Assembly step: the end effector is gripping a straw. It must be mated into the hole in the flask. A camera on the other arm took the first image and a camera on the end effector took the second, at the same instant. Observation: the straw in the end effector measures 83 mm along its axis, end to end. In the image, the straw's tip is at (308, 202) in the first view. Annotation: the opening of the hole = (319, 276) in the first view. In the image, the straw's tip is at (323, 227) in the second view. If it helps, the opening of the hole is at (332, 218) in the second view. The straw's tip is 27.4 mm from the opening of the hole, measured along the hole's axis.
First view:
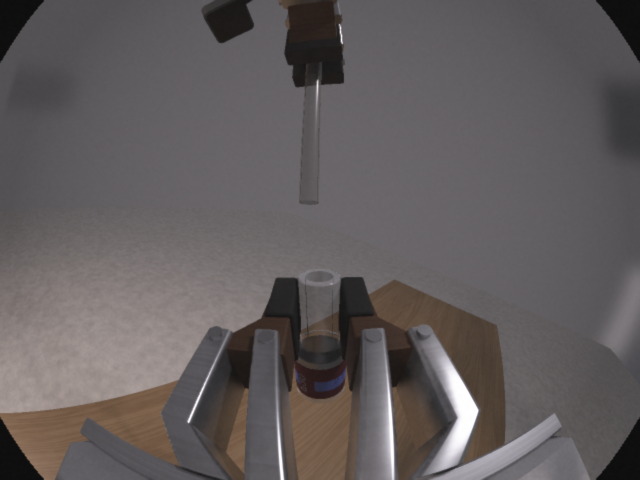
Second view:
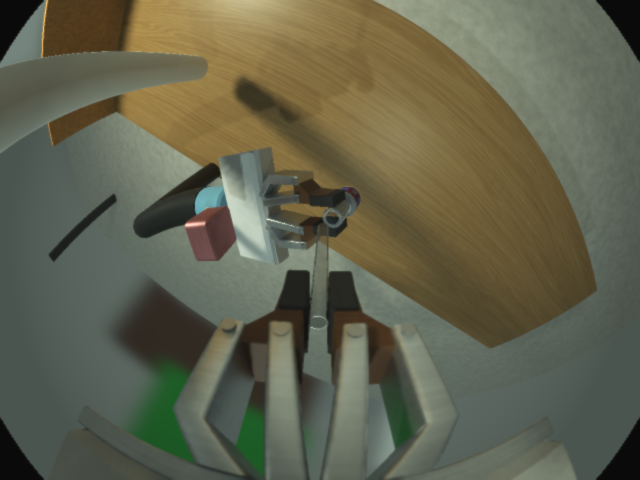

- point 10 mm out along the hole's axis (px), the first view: (318, 250)
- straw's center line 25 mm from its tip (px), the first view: (310, 140)
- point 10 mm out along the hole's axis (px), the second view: (328, 223)
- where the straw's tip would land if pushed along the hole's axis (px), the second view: (334, 214)
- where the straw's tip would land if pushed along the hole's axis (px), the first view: (310, 274)

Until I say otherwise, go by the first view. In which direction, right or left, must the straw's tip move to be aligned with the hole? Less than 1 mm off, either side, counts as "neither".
right

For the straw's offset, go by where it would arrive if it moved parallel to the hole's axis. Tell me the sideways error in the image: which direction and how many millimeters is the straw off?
Left, 3.3 mm

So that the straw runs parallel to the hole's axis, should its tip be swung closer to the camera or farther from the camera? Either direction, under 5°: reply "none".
farther

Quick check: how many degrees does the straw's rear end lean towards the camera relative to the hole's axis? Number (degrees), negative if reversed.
-17

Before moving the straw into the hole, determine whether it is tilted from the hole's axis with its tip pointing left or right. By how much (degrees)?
2° left
